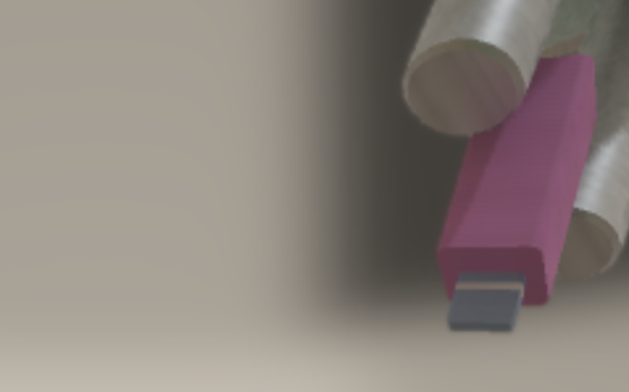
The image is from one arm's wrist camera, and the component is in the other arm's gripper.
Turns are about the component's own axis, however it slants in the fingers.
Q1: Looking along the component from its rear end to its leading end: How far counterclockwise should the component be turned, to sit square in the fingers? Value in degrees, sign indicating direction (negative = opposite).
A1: -22
